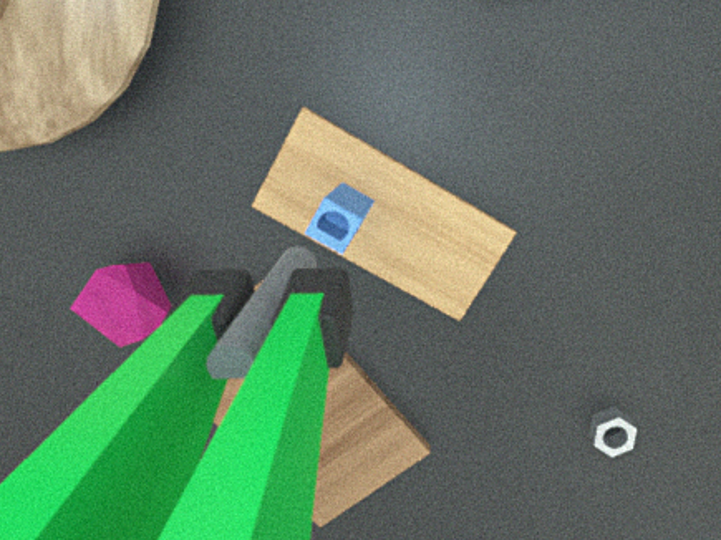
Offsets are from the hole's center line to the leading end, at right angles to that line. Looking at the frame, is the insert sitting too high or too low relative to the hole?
Too low

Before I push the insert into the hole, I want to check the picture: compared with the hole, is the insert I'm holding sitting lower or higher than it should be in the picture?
lower

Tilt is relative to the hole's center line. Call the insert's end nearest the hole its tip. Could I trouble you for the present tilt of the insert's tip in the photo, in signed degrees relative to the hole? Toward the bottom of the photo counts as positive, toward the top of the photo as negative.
-7°

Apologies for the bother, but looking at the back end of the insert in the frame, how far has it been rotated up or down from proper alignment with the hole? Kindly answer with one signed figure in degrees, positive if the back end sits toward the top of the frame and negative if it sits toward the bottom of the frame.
-7°

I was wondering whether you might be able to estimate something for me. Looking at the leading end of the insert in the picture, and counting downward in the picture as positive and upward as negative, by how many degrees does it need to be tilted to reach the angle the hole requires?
+7°

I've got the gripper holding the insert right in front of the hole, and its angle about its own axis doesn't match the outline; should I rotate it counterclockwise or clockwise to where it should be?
Rotate it 32° clockwise.

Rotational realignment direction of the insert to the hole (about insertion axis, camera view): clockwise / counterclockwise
clockwise

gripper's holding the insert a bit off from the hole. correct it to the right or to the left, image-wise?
to the right
